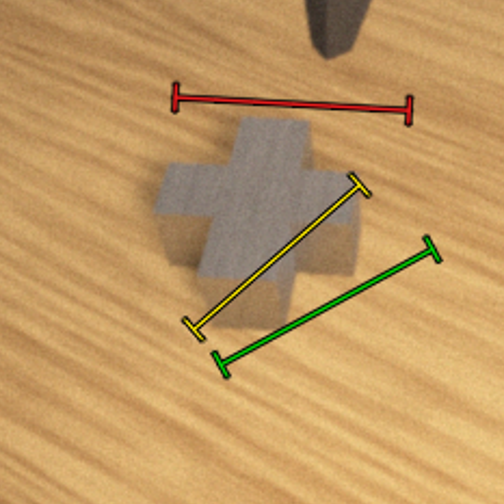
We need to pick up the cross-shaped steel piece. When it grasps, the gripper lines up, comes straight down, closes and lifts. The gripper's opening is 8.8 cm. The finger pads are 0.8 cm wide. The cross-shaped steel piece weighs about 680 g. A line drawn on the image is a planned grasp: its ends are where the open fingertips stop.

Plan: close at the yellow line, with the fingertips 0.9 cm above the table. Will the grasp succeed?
Yes
